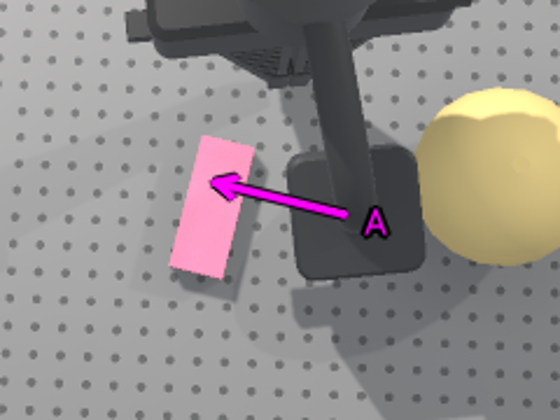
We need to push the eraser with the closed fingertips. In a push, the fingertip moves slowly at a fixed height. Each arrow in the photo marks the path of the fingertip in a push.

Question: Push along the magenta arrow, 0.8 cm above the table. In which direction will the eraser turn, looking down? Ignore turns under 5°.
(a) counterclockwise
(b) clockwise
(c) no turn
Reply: a
